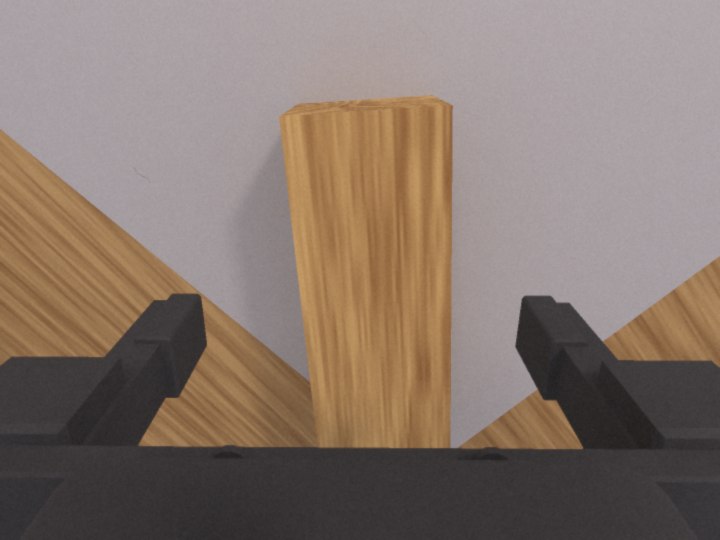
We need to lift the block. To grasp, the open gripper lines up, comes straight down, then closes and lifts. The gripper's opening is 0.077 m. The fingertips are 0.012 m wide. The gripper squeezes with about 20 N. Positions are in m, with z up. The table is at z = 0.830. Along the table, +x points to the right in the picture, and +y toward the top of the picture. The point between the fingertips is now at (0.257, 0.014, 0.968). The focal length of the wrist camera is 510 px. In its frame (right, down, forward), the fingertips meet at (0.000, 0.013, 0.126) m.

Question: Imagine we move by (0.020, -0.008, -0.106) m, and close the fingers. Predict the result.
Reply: A finger hits the block on the way in.
